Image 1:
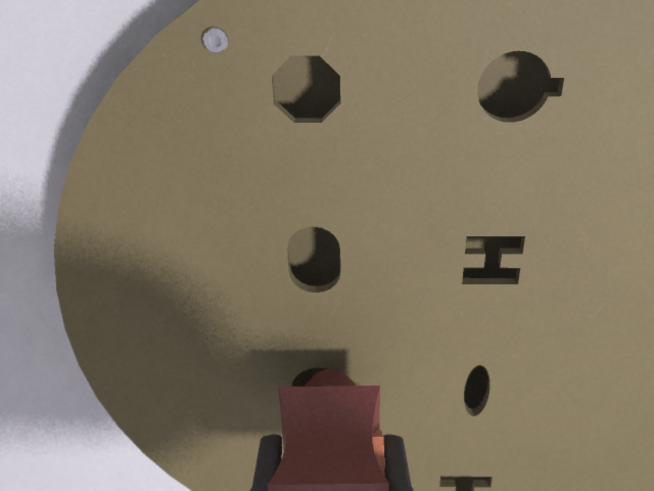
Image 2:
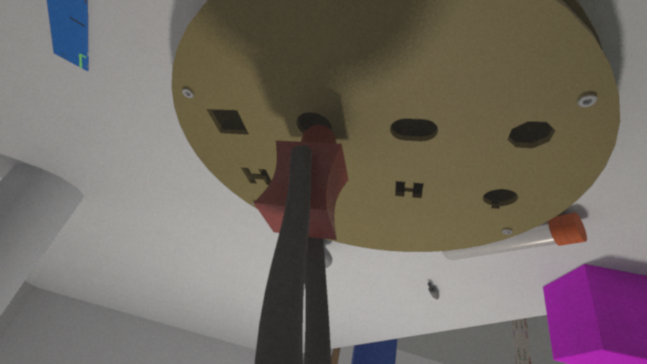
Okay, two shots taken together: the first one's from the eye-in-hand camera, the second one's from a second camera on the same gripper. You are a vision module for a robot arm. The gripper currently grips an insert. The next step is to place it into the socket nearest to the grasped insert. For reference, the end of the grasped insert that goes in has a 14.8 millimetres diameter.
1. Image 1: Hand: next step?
Swing the insert's rear end 2° left, pivoting on its tip. Shift the insert 2.8 mm left and 3.2 mm away from the camera. Then push it straight in.
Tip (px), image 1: (330, 385)
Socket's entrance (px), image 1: (320, 389)
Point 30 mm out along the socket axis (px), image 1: (312, 482)
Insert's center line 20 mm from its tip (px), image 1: (330, 443)
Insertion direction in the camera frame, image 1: [0.04, -0.51, 0.86]
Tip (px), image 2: (321, 133)
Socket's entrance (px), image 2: (313, 125)
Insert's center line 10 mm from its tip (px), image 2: (316, 152)
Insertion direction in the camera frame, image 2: [0.22, -0.81, 0.54]
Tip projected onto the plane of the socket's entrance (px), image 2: (321, 131)
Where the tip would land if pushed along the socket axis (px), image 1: (331, 381)
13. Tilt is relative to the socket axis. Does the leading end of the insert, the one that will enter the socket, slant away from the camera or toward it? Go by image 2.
toward
